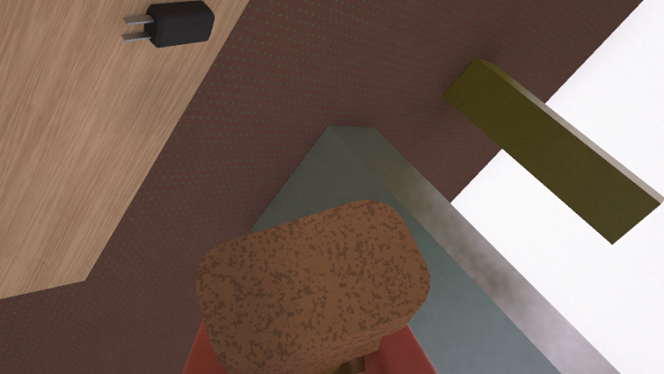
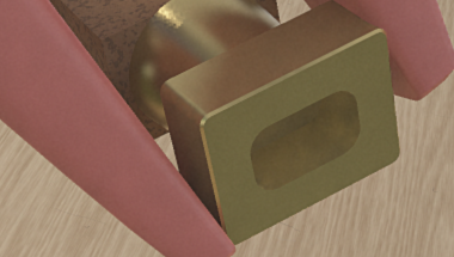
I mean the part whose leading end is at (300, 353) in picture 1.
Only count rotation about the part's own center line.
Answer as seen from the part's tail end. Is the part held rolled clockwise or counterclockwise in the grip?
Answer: counterclockwise
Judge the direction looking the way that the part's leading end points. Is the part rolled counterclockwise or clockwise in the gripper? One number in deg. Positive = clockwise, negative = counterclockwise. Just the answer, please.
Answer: -17
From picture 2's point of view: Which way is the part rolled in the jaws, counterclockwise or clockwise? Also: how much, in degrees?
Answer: 17° clockwise
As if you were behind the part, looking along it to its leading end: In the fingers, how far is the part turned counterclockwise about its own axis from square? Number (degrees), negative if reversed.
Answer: 17
